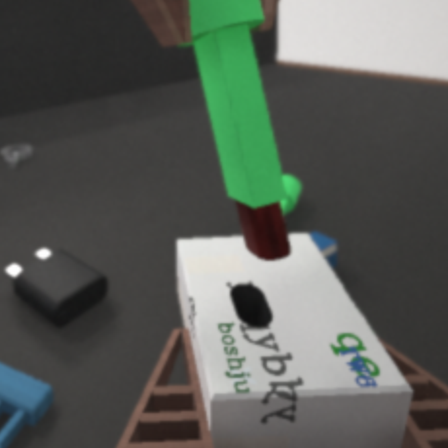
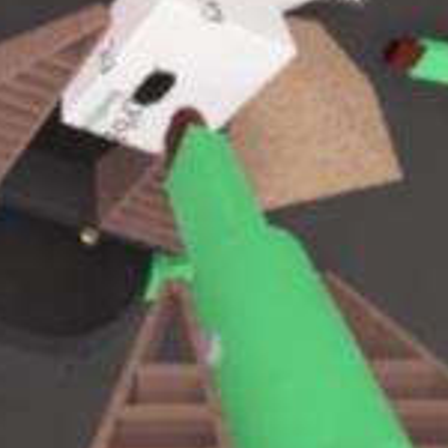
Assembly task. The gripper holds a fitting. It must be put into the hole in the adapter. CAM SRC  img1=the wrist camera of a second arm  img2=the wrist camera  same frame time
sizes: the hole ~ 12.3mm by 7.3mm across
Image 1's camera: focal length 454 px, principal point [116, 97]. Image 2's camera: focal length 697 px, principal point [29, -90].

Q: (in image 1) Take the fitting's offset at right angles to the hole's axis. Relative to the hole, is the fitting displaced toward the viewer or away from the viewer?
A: Away from the viewer
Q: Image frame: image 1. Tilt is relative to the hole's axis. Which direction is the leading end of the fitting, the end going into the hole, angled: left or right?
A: right
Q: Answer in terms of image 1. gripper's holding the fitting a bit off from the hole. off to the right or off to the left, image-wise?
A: to the right
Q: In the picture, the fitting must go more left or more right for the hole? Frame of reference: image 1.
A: More left
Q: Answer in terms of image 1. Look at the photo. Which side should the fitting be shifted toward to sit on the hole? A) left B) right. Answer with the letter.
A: A
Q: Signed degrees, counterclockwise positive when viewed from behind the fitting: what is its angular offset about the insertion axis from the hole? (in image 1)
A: +10
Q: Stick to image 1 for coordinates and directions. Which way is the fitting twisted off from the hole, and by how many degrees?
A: Counterclockwise, 10°
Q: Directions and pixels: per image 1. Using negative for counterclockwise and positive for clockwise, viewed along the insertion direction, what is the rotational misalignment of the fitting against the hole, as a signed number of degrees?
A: -10°
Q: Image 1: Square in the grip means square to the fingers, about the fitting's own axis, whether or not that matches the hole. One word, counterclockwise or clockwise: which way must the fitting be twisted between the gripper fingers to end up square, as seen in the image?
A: counterclockwise
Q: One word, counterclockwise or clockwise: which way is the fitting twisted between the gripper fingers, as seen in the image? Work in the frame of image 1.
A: clockwise
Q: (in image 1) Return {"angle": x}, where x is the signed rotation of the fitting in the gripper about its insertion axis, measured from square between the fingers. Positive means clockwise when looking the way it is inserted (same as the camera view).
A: {"angle": 19}
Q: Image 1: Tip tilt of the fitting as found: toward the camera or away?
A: As found, the tip is tilted 16° toward the camera.
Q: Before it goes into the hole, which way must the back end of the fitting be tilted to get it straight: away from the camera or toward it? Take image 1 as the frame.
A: The back end must be tilted 16° toward the camera.
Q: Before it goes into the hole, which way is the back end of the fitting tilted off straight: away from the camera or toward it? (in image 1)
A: The back end is tilted 16° away from the camera.
